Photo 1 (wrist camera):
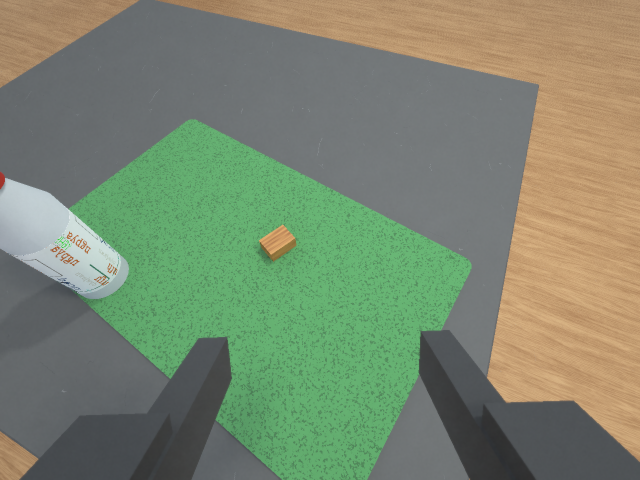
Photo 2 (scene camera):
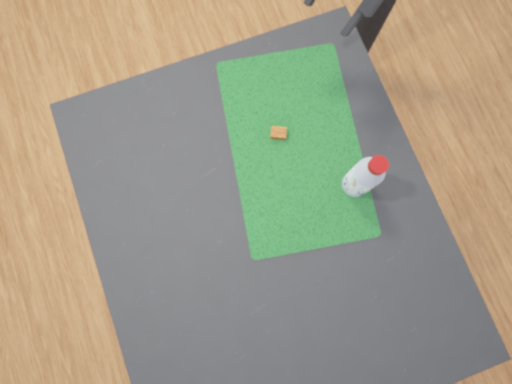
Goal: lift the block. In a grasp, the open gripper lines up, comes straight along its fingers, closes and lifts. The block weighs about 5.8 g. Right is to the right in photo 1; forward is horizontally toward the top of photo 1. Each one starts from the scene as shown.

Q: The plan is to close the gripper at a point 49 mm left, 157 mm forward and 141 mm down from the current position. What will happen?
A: The fingers miss it, and close on air.

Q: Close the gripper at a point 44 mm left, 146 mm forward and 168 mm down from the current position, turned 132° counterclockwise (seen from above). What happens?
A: A finger hits the table on the way in.

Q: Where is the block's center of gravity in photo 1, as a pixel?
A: (278, 243)

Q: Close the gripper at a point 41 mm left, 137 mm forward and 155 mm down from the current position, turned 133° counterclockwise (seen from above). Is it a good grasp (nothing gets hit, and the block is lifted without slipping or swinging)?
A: Yes

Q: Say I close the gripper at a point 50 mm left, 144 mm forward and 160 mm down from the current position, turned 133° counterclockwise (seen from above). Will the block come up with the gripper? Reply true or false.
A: true

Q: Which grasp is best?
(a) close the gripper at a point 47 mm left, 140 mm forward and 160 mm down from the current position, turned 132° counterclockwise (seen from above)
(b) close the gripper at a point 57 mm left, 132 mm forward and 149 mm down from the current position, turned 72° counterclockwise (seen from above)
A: (a)

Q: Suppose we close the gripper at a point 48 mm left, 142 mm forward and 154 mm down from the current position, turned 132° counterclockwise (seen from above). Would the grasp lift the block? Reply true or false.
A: true

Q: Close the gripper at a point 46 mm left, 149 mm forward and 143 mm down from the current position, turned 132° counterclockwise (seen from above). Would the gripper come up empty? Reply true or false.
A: true

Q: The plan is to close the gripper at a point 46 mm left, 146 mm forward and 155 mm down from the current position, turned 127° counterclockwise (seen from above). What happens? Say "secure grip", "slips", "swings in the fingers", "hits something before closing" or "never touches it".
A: secure grip

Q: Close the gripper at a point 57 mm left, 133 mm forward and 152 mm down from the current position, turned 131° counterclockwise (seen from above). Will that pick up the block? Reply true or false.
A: true
